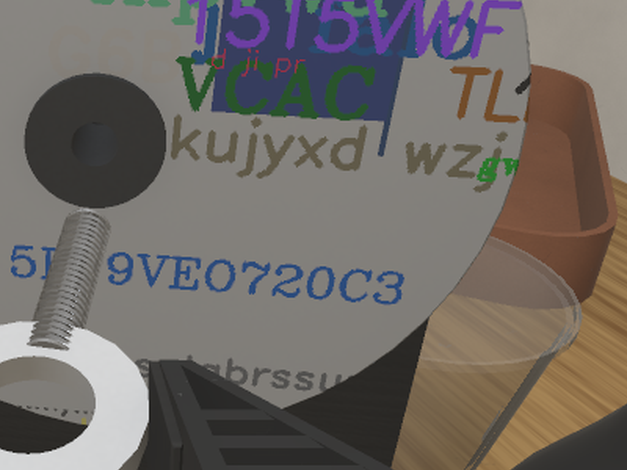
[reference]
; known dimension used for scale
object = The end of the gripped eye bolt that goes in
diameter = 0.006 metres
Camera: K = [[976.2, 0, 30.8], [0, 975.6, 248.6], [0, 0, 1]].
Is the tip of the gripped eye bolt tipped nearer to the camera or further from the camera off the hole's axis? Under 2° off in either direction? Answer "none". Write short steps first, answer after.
If it were straight, the gripped eye bolt would be seen about 28° from end-on
It's seen about 39° from end-on
Its tail end leans 39 - 28 = 11° further from the camera, so its tip points nearer to the camera
Answer: nearer
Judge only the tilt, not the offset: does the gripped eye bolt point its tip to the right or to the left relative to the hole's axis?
right
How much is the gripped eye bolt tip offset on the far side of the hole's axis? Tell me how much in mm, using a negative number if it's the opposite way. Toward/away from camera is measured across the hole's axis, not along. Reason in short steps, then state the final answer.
Tip at (87, 226), hole at (94, 144)
Gap along the axis ≈ 23.2 mm
Pushed straight in, it lands at (97, 152)
Its miss has a component of 7.7 px further from the camera
Scale that way ≈ 6.43 px/mm
Offset = 7.7 / 6.43 = 1.2 mm
Answer: 1.2
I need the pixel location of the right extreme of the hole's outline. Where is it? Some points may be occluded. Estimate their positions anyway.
(118, 147)
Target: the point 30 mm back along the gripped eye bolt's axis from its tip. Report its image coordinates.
(33, 406)
